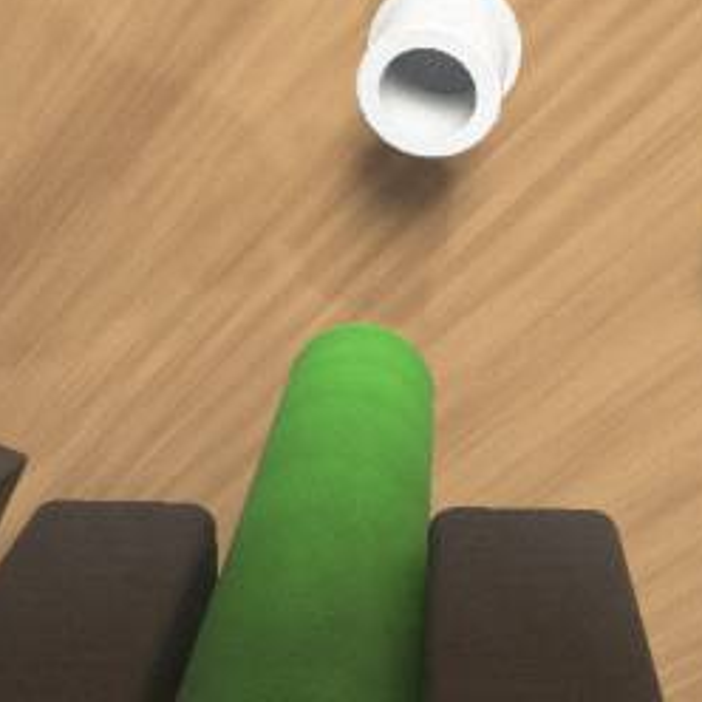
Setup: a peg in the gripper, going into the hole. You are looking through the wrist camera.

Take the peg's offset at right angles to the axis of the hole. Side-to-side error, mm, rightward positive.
4.2 mm

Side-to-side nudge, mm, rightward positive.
-4.2 mm

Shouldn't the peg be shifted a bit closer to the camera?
Yes

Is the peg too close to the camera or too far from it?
Too far

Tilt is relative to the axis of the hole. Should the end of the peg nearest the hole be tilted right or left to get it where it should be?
right

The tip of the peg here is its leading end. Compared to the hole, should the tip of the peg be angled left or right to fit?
Right.

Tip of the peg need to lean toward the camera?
Yes
